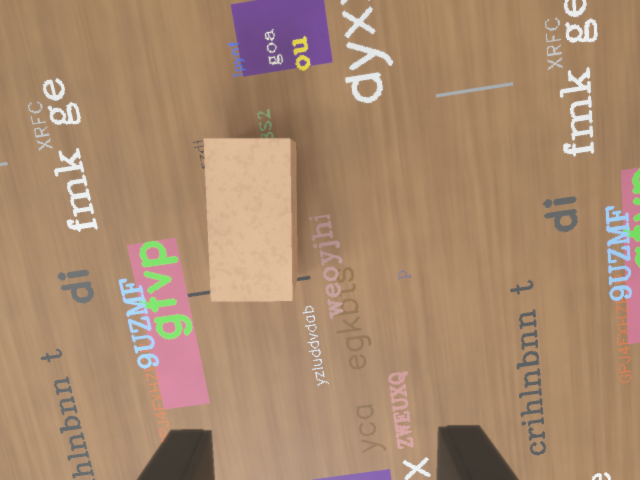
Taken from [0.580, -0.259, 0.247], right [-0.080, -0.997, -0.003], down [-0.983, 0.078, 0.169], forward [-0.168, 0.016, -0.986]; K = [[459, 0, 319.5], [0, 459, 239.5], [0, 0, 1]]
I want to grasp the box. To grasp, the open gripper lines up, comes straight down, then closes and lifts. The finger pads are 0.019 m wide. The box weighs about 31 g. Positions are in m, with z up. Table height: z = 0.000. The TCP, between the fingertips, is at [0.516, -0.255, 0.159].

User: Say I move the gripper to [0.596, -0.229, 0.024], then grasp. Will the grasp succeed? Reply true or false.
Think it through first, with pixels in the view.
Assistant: Open fingertips: [207, 134] and [306, 132]
Their height above the table: 0.024 m
Way in: clear.
The fingers overlap it by 0.023 m from their tips.
Width at the pads: 0.036 m
Once gripped, the pads press on it head-on.
Weight: about 31 g
Center of mass: [256, 216], 0.035 m horizontally from the middle of where it's gripped
The pads can hold that.
Answer: true

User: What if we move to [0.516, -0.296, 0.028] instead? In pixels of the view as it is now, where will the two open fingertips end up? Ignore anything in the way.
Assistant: [358, 288] and [454, 286]

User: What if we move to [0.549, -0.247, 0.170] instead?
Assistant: [134, 345] and [399, 341]

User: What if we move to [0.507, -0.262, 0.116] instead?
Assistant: [273, 403] and [426, 400]

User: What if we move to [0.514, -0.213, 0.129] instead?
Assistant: [91, 415] and [259, 413]
